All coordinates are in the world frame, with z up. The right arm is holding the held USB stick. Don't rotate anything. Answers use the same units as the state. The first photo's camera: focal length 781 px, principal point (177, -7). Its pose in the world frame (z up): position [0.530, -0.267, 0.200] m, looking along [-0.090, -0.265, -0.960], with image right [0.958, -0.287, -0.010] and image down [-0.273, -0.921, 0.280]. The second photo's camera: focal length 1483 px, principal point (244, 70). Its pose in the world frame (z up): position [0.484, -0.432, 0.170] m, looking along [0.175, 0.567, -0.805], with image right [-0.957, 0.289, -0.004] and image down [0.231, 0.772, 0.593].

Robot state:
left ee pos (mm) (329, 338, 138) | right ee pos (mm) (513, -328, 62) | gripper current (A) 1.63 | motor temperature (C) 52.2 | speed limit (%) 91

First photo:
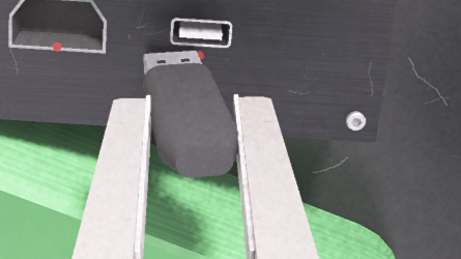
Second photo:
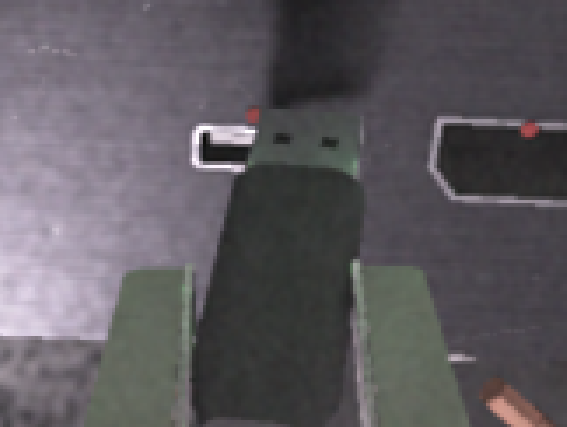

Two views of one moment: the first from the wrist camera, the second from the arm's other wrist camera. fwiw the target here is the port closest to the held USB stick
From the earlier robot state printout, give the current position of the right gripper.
(513, -328, 62)
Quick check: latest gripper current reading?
1.63 A
